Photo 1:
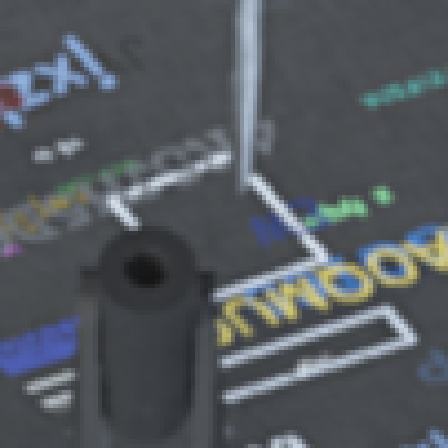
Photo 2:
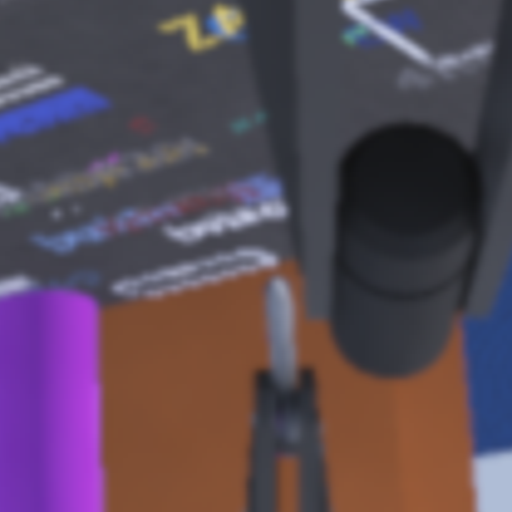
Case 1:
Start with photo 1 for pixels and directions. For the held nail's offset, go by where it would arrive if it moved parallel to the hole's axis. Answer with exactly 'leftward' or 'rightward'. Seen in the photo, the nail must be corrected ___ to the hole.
leftward
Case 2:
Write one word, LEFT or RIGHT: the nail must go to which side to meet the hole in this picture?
LEFT
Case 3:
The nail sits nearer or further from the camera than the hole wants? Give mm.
Further, 8.8 mm.
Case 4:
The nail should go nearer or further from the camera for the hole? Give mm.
Nearer, 8.8 mm.
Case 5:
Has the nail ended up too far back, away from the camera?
Yes
